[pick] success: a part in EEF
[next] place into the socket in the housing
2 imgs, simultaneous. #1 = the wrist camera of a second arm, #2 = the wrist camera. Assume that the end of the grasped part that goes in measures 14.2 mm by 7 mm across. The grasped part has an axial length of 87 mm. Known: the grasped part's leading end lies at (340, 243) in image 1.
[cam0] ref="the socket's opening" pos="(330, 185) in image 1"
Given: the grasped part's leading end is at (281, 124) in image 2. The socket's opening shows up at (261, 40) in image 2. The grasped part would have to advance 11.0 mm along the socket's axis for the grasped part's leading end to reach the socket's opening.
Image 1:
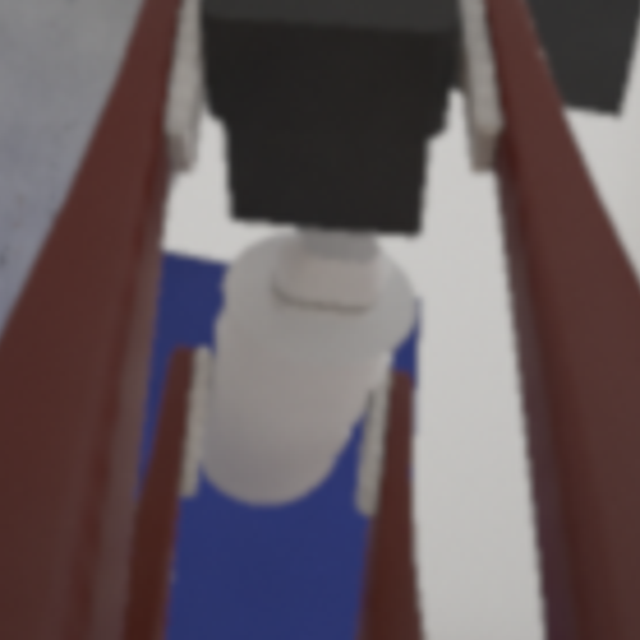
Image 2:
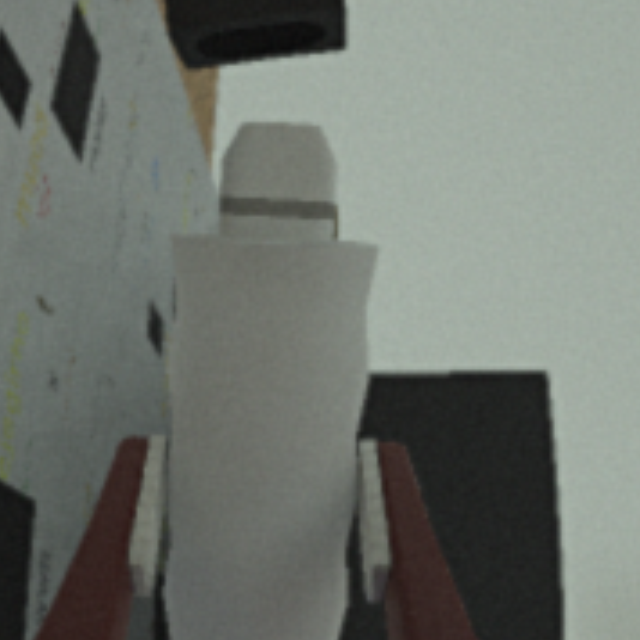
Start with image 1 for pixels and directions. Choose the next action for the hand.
Swing the part's back end 9° to the right and 13° nearer to the camera, pivoting on its leading end. Twist it 4° anticlockwise, as seen from its back end. Move the part 1.3 mm to the left and 1.3 mm nearer to the camera. Then guide it straight in.
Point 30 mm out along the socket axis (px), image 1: (328, 346)
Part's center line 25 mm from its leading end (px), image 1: (309, 328)
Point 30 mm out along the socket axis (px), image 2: (289, 275)
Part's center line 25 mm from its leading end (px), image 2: (270, 324)
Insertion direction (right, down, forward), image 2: [-0.11, -0.99, -0.07]
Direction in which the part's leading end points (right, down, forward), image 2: [0.05, -0.96, -0.29]
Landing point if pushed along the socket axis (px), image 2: (271, 43)
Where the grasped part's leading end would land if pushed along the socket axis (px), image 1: (342, 178)

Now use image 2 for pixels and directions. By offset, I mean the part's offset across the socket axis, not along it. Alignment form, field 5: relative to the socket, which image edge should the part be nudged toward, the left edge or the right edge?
Left edge

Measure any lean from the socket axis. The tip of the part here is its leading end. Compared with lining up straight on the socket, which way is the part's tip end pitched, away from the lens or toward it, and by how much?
Toward the lens, 12°
